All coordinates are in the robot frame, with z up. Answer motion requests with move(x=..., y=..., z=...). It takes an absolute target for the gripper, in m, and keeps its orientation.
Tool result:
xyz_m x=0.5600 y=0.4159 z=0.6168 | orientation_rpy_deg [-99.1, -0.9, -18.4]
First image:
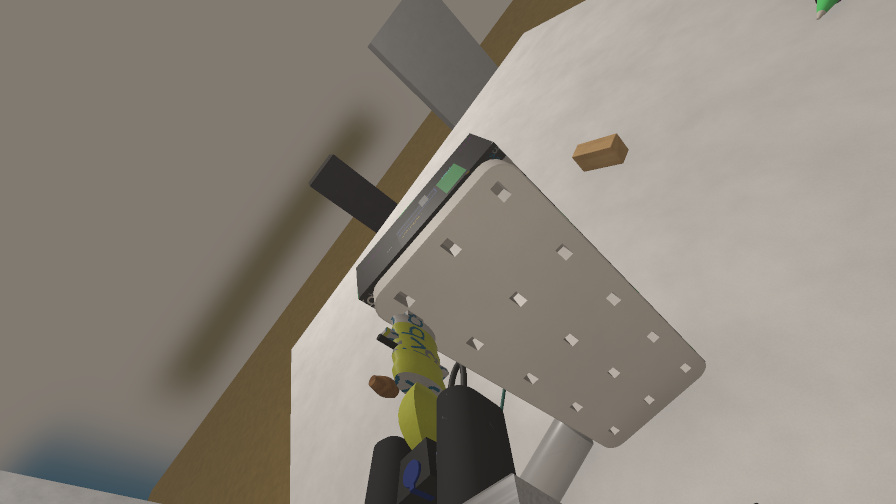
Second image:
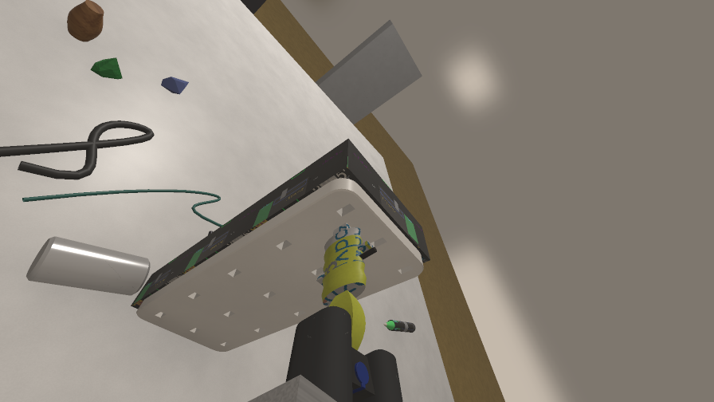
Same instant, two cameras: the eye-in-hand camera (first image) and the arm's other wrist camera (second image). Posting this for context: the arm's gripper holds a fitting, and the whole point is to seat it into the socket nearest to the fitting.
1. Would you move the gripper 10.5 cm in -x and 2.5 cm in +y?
move(x=0.4550, y=0.4409, z=0.6168)
